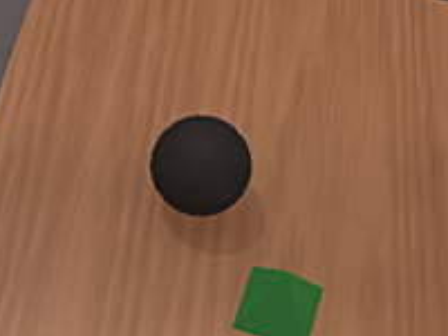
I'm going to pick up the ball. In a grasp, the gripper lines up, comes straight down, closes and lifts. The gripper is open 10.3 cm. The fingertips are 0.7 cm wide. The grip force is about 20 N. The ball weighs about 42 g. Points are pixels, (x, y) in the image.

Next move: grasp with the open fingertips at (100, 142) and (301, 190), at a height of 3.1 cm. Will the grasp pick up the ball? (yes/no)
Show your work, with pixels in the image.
Way in: clear.
The fingers overlap it by 2.0 cm from their tips.
Width at the pads: 4.8 cm
Once gripped, the pads press on it about 15° from head-on.
Weight: about 42 g
Center of mass: (200, 165), 0.4 cm horizontally from the middle of where it's gripped
The pads can hold that.
Answer: yes
